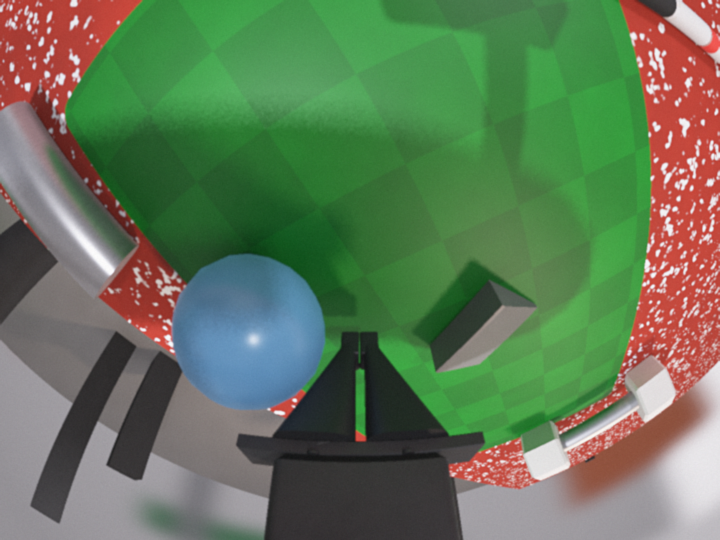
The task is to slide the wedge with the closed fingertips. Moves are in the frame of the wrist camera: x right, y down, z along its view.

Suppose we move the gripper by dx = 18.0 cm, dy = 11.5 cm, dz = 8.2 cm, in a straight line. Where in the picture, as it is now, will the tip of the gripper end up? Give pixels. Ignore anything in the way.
(540, 422)

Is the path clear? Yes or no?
No

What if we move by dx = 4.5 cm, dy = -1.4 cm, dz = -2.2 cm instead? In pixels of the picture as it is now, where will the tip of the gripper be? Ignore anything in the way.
(458, 318)

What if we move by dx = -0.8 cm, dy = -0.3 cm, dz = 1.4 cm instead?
(345, 329)

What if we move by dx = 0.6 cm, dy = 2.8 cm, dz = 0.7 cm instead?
(371, 385)

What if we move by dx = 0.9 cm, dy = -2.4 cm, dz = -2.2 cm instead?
(381, 297)
